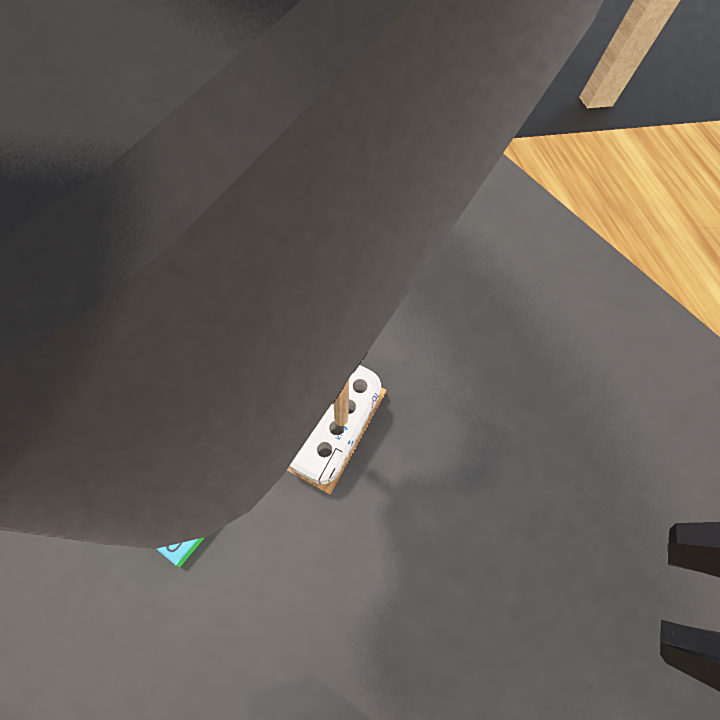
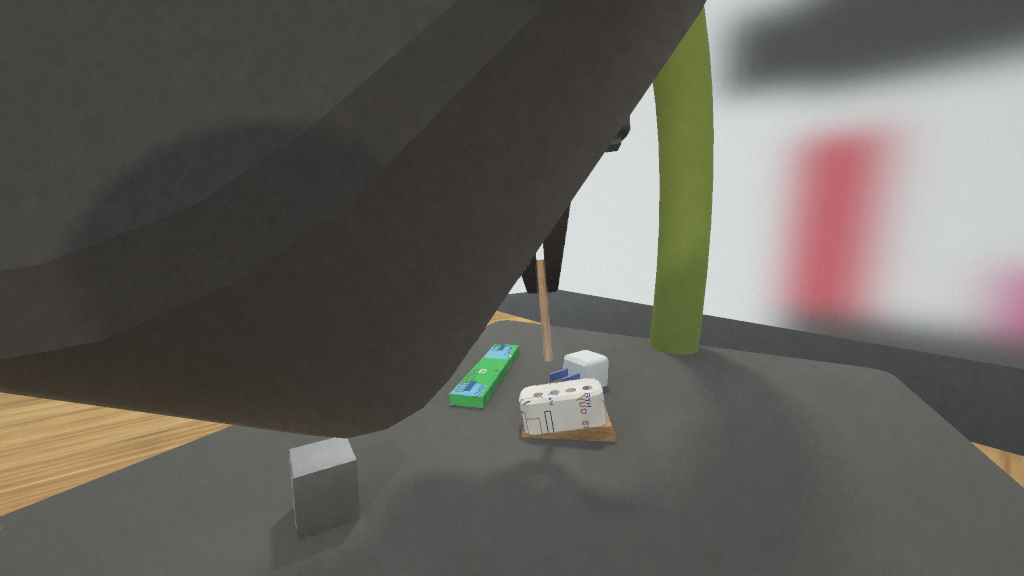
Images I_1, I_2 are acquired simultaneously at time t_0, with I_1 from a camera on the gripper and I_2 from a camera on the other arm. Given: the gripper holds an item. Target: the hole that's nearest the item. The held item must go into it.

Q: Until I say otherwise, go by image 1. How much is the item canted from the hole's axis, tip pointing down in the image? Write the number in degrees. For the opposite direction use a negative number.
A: 6
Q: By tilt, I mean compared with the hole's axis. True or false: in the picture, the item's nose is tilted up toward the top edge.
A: False
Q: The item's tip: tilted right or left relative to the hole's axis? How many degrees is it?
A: Right, 1°
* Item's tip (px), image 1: (341, 419)
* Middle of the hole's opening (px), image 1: (336, 427)
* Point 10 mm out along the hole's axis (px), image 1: (336, 423)
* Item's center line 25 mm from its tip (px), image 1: (340, 395)
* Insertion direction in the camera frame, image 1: [-0.05, 0.32, 0.95]
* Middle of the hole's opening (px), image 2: (554, 392)
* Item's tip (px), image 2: (548, 360)
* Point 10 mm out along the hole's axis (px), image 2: (551, 377)
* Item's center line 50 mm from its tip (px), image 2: (541, 278)
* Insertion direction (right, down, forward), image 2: [0.18, 0.98, 0.13]
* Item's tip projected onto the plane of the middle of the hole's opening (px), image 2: (554, 393)
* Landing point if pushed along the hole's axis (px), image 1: (340, 429)
